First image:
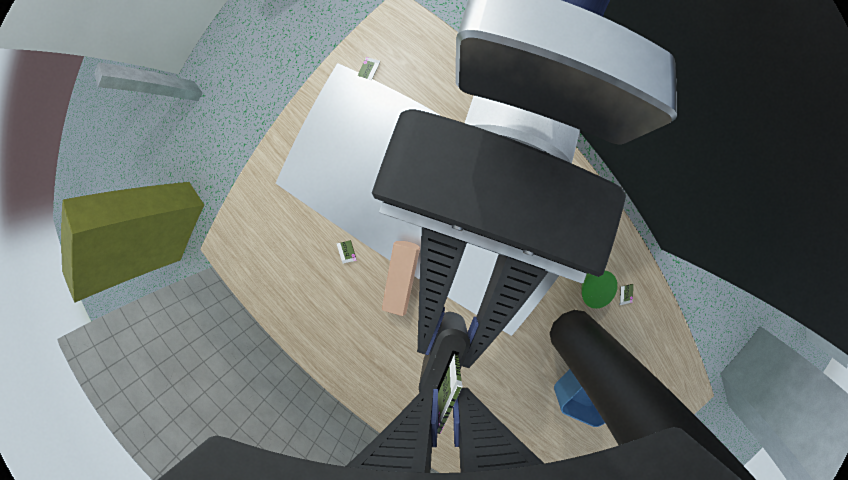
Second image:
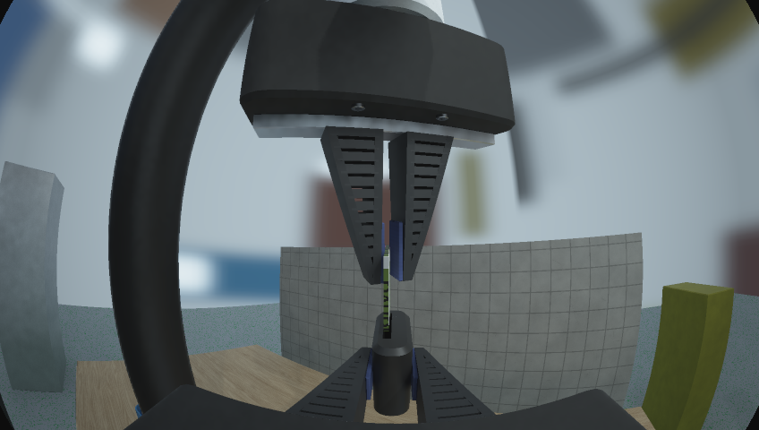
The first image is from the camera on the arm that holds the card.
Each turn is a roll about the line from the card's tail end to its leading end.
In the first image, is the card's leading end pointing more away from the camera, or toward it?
away
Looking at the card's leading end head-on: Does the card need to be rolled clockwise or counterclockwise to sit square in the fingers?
clockwise
